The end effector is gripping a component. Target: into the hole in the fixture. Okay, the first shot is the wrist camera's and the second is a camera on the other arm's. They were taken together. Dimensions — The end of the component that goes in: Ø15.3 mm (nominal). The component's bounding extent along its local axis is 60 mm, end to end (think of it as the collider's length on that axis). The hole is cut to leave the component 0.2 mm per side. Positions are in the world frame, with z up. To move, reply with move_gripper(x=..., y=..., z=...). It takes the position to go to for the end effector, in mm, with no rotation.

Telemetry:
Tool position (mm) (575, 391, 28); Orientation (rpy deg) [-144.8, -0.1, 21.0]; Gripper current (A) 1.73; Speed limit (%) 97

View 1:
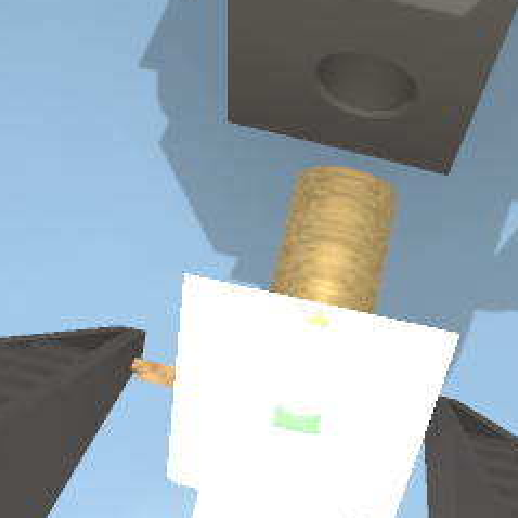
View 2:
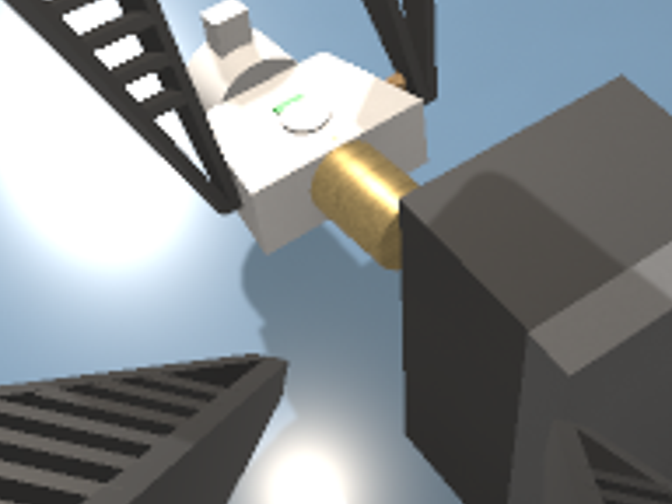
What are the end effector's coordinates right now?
(575, 391, 28)
